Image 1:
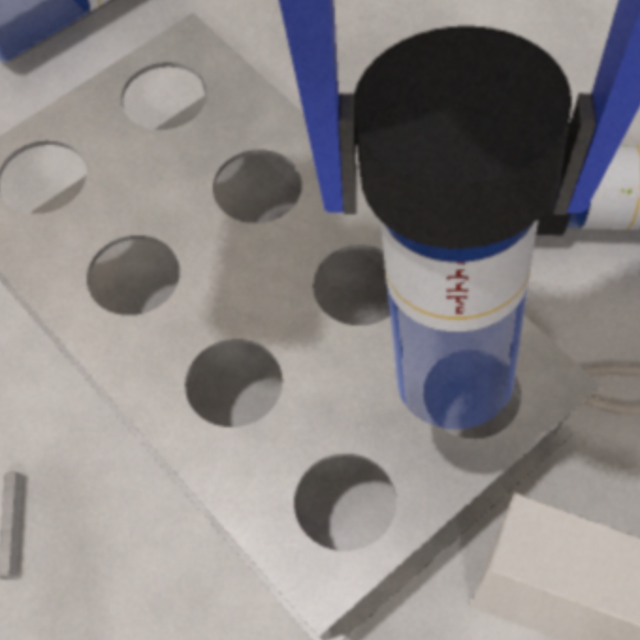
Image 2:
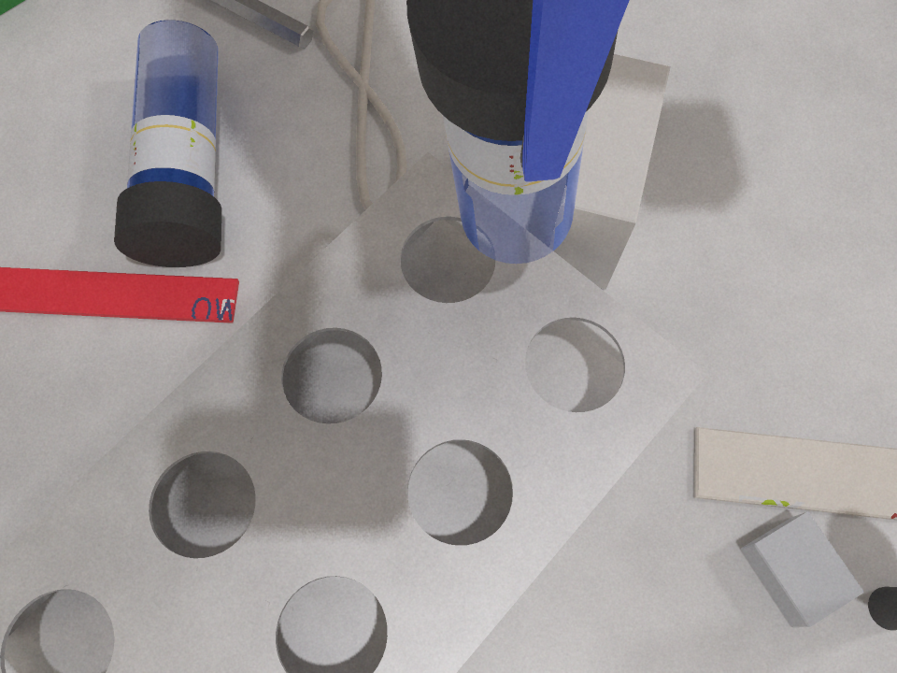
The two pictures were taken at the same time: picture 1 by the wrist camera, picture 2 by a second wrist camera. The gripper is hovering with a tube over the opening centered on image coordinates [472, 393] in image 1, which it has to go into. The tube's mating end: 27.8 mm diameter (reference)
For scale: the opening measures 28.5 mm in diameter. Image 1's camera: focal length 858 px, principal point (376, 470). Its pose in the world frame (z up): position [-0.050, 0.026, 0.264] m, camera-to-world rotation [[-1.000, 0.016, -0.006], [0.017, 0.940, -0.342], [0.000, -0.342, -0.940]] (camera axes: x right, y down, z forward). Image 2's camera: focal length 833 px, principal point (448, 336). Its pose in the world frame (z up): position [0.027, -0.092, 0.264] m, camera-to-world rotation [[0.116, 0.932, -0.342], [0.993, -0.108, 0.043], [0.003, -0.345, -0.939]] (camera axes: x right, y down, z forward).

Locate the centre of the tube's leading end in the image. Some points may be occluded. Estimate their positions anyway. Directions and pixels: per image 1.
(455, 379)

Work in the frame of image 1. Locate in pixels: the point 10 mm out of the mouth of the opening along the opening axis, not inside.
(475, 378)

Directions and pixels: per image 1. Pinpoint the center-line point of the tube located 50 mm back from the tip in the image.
(458, 237)

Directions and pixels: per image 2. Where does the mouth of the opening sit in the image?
(448, 258)

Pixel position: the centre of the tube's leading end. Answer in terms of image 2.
(516, 212)

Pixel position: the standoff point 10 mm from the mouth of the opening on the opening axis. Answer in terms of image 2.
(448, 243)

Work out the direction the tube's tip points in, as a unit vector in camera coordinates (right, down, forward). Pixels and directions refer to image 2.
[0.09, 0.27, 0.96]

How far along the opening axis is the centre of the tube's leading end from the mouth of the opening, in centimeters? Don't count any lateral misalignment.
4.2 cm

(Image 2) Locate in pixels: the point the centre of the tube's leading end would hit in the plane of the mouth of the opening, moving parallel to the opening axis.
(505, 281)

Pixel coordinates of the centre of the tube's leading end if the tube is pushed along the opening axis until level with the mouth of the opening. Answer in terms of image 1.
(442, 445)

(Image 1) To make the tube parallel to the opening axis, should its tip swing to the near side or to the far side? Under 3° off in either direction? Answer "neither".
far side

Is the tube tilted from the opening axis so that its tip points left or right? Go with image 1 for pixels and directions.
right

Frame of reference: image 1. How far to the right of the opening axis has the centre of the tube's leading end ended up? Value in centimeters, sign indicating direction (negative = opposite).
-0.5

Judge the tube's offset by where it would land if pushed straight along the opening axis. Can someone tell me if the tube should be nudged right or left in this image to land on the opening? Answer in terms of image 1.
It should be nudged right.

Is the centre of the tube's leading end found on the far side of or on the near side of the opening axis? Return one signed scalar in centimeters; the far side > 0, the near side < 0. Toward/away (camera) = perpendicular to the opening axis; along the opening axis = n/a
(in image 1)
-1.8

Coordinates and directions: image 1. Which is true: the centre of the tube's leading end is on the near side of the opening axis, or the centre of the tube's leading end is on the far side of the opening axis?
near side

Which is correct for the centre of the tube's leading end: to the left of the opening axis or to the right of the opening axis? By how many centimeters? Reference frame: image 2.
right, 1.8 cm

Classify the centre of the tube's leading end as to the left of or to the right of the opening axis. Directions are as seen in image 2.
right
